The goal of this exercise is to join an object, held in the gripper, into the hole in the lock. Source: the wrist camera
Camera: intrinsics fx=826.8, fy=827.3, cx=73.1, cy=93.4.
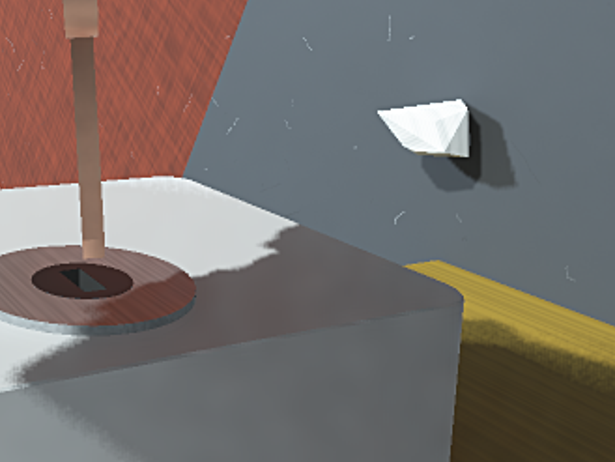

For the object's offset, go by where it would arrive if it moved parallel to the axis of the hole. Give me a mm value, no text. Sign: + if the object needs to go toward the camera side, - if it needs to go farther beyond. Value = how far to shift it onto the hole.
-9.0
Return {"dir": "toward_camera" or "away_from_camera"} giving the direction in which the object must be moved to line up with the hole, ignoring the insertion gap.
{"dir": "away_from_camera"}
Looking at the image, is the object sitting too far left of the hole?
No
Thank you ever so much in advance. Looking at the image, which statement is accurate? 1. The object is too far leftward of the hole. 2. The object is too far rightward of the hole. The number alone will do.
2
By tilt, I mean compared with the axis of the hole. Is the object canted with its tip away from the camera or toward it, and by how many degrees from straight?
Tip toward the camera, 4°
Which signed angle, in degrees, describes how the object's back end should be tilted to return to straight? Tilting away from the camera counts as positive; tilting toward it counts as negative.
-4°
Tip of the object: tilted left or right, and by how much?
Right by 5°
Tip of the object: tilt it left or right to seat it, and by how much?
Left by 5°
